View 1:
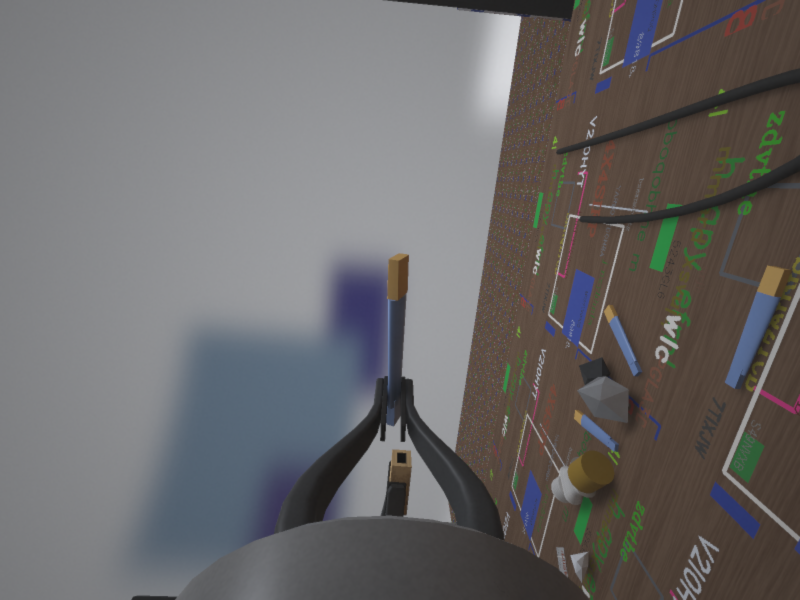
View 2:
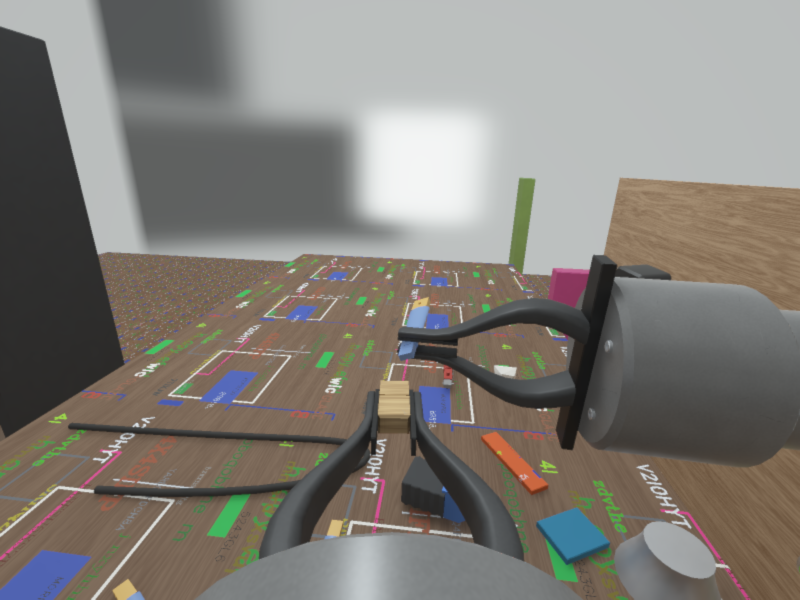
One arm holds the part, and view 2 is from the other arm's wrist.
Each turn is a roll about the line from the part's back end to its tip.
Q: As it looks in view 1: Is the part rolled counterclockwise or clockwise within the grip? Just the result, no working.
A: clockwise
